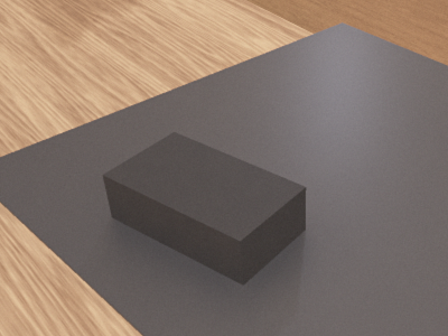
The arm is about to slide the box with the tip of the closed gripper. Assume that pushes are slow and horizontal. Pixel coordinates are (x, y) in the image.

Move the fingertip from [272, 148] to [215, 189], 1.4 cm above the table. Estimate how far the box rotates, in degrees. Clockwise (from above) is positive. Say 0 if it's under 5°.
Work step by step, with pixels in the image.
In the image, it goes mostly left.
The center of mass is at [206, 202]. Projected to the push's height, it's at [205, 195].
The push's line passes through the center of mass.
Pushing left, through the center of mass, slides it with almost no turn.
Answer: 0
